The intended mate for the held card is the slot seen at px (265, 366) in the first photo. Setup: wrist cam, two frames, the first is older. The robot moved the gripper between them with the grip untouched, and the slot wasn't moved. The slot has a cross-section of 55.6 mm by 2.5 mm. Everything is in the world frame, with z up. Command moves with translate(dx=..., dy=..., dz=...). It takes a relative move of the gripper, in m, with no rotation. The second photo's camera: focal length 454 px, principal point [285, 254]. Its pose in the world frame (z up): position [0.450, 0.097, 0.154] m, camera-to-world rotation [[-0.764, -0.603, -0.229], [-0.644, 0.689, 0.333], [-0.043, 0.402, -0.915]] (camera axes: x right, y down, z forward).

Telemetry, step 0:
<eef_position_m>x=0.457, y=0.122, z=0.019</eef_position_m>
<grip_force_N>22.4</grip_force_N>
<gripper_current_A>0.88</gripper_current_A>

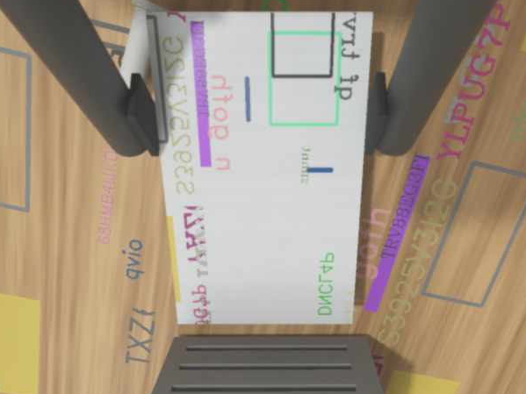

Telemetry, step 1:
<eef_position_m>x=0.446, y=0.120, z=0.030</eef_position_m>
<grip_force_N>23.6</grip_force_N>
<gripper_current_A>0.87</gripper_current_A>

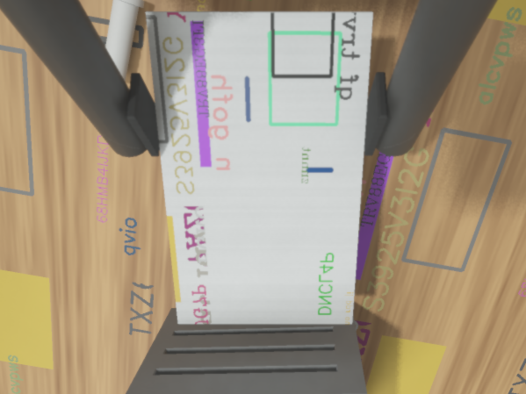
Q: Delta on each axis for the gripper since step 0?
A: x=-0.011, y=-0.002, z=0.011
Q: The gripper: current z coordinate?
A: 0.030
